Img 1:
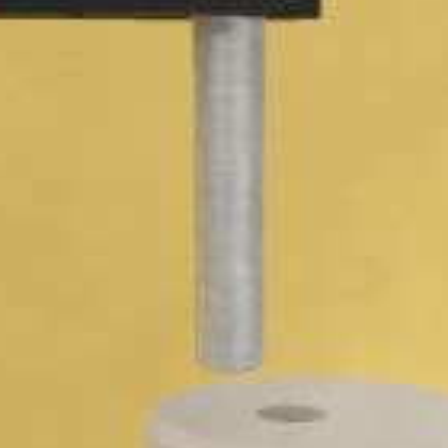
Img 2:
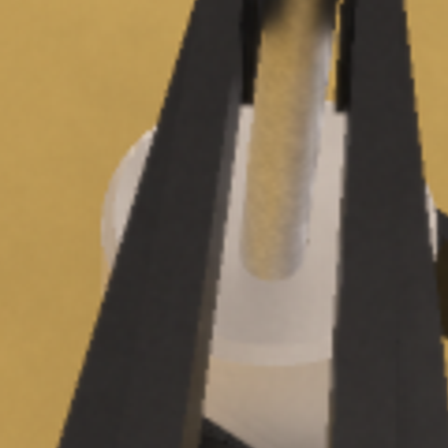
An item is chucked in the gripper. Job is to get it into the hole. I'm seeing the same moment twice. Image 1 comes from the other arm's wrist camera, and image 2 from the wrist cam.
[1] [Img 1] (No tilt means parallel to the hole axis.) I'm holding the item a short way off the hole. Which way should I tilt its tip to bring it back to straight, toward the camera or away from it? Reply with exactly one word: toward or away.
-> toward
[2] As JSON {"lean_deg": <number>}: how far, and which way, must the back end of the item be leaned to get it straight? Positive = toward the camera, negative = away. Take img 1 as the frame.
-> {"lean_deg": -3}
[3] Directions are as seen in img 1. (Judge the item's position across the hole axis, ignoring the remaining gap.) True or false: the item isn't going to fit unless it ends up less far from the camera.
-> False
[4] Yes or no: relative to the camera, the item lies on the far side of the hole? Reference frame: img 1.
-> No
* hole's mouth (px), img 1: (292, 413)
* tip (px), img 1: (229, 366)
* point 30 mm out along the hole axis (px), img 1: (302, 91)
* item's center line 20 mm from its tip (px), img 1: (229, 149)
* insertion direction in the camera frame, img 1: [-0.04, 0.97, 0.24]
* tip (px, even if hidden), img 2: (271, 255)
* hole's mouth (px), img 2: (274, 235)
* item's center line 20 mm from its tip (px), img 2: (287, 114)
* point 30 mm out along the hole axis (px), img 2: (286, 16)
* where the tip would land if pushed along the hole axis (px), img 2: (269, 287)
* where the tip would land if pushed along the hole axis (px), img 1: (228, 415)
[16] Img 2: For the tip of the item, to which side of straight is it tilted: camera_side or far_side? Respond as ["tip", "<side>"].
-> ["tip", "far_side"]
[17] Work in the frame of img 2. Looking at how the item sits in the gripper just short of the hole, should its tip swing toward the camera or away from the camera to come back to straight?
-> Its tip should swing 2° toward the camera.
